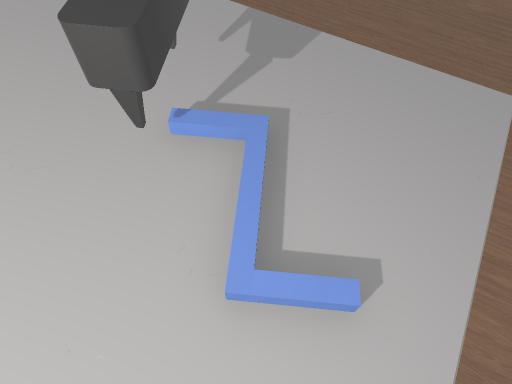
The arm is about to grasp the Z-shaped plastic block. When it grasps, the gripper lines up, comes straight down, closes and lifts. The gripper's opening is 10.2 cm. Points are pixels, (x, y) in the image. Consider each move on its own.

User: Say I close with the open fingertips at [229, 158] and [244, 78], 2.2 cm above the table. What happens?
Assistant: The fingers miss it, and close on air.

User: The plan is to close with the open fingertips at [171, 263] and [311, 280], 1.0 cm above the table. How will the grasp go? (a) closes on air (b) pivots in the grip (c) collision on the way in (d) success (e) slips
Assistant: c

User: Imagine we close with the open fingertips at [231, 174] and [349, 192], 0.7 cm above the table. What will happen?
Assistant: It's held firmly, and lifts cleanly.
